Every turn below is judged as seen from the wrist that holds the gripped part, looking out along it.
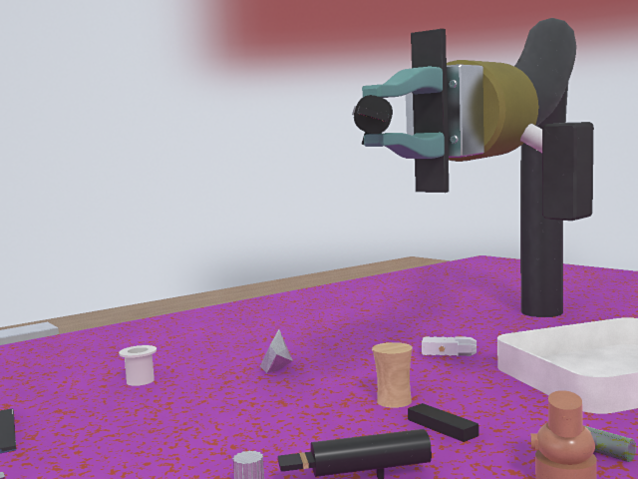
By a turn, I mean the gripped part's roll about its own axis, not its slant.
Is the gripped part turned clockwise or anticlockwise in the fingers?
anticlockwise
